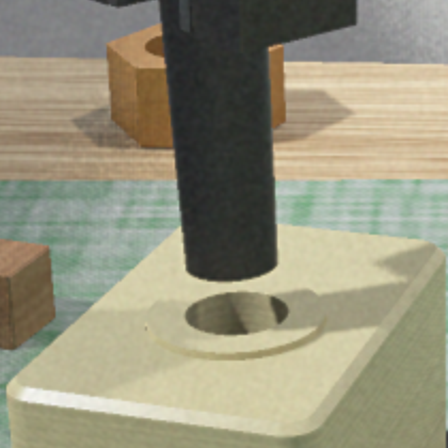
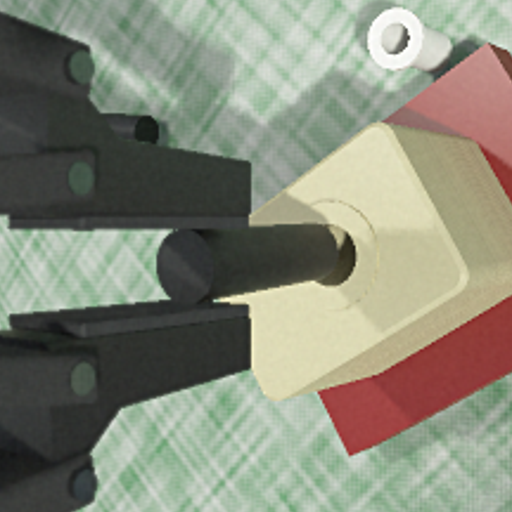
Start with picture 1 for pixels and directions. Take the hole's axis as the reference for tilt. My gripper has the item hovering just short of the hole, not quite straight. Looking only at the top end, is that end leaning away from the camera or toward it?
Away from the camera.
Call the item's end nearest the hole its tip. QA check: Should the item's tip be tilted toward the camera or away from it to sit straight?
The tip should be tilted 1.7° away from the camera.
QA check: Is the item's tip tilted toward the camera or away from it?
The tip is tilted 1.7° toward the camera.
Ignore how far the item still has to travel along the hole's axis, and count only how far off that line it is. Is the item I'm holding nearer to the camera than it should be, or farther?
It's nearer than it should be.
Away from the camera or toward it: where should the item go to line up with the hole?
Away from it
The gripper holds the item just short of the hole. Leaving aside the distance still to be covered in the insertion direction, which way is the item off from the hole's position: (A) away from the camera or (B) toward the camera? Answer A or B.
B
